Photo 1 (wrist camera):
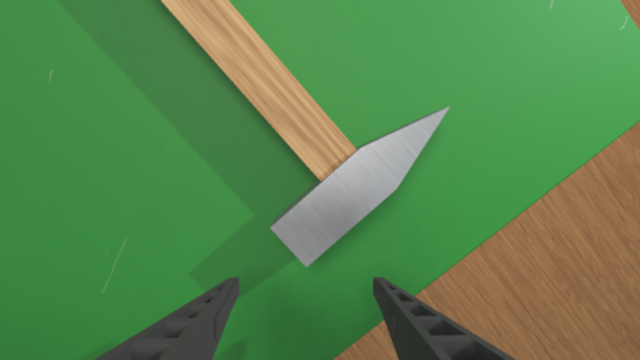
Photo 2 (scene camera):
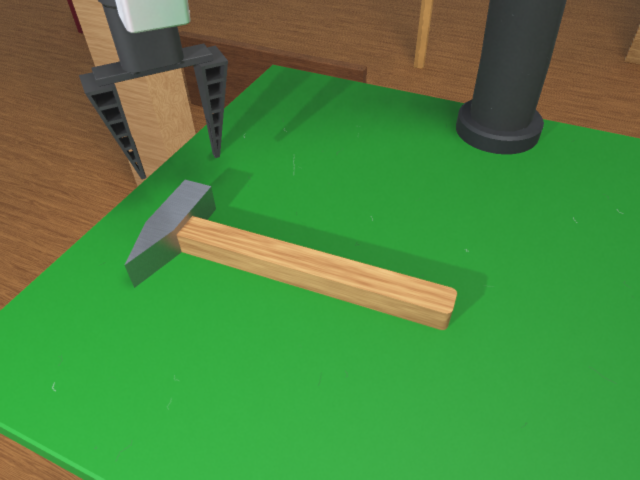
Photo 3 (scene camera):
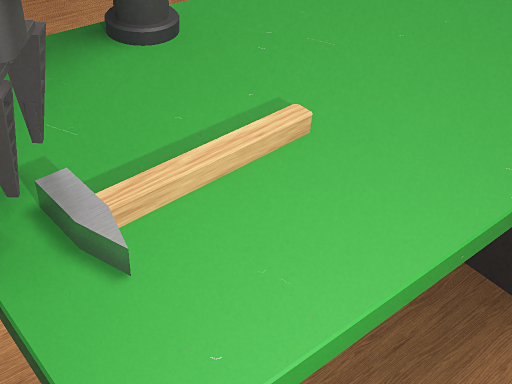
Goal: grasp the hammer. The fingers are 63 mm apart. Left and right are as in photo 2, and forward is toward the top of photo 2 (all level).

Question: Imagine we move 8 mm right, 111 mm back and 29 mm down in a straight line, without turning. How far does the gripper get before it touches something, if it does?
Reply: About 61 mm
